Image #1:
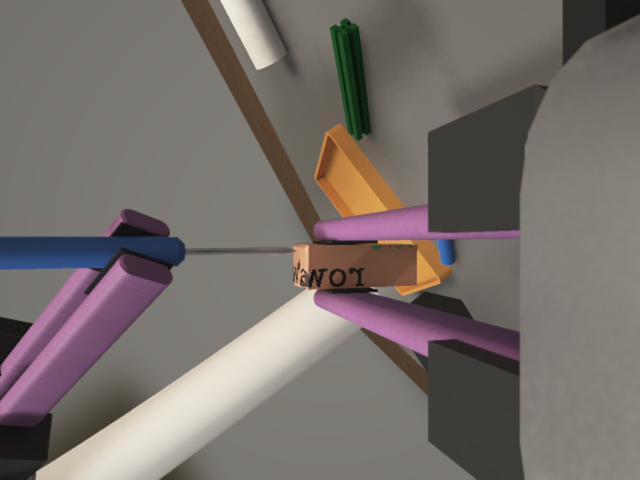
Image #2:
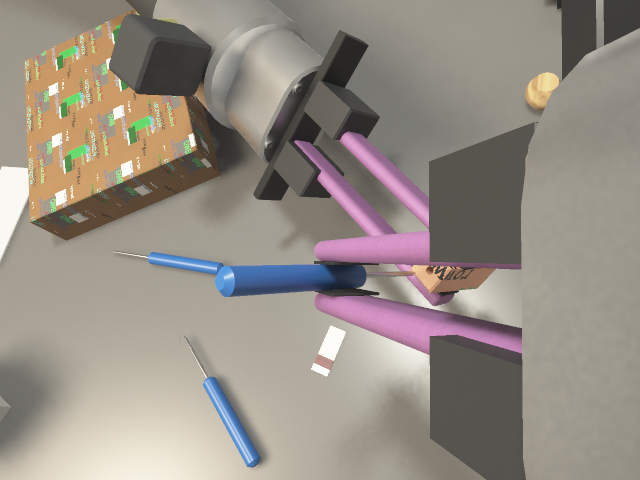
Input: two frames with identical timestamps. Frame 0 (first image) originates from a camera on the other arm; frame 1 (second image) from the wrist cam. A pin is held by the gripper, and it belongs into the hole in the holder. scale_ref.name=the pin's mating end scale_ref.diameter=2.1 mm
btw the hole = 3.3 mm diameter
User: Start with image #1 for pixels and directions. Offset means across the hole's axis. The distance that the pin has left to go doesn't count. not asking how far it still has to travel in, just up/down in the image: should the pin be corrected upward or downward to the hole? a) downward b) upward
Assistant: a

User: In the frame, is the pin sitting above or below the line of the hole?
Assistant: Above

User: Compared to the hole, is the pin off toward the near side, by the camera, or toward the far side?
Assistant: Toward the near side, 3 mm.
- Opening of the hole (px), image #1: (298, 264)
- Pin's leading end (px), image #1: (296, 250)
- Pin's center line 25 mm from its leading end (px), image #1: (217, 251)
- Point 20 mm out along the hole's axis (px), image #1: (237, 265)
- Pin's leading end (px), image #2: (415, 273)
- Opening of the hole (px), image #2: (429, 270)
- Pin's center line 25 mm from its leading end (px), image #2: (377, 274)
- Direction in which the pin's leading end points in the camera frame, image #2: [0.70, 0.02, 0.71]
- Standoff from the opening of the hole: 2 mm
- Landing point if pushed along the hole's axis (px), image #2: (418, 273)
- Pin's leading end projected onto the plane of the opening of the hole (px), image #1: (301, 250)

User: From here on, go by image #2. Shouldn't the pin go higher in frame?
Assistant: Yes

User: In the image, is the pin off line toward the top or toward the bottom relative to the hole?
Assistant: Toward the bottom

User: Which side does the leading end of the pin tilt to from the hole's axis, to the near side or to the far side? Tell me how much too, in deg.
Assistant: 0°
